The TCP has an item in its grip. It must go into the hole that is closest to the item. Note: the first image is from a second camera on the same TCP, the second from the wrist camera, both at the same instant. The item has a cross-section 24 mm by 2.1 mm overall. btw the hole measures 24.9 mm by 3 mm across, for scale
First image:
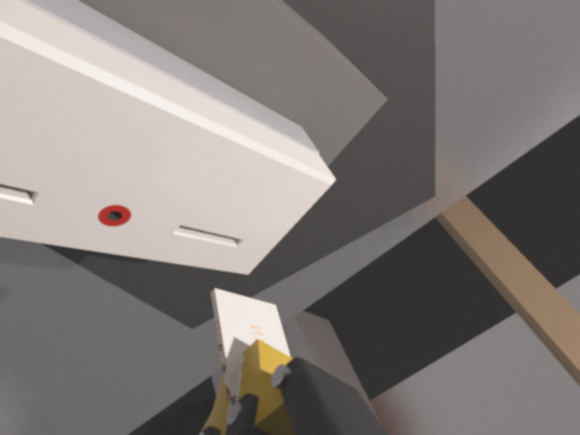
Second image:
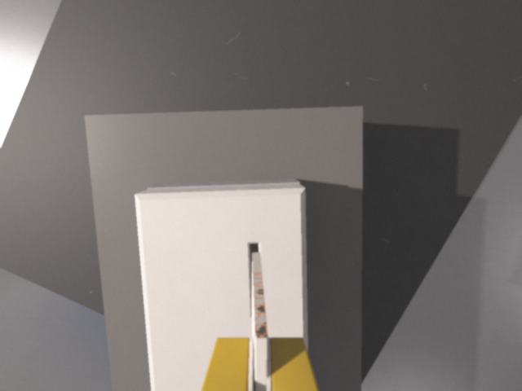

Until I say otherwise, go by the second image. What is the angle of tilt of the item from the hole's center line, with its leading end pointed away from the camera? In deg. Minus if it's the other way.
-8

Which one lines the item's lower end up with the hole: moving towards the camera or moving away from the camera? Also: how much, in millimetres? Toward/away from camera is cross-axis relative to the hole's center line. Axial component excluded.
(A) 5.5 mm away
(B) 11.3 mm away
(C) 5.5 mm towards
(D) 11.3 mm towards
A

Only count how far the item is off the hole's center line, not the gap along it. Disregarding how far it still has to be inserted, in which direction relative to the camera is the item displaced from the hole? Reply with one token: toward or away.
toward

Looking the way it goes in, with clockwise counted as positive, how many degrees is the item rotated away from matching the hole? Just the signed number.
+2

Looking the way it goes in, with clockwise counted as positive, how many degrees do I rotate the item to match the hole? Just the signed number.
-2
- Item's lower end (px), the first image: (244, 298)
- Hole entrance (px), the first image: (210, 237)
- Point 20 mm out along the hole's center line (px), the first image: (227, 284)
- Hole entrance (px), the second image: (255, 280)
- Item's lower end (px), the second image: (256, 295)
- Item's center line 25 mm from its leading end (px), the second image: (259, 366)
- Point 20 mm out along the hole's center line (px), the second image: (255, 307)
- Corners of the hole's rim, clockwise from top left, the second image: (249, 243), (258, 243), (261, 315), (252, 315)
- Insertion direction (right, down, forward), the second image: [-0.02, -0.13, 0.99]
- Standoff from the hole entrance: 24.7 mm
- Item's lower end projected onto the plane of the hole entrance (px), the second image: (255, 264)
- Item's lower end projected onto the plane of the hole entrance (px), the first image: (223, 240)

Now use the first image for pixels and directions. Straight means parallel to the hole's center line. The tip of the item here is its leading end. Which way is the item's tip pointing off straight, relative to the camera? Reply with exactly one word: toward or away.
away

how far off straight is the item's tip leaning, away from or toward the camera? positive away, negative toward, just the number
+6°

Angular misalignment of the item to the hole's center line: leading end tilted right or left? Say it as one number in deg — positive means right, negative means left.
6
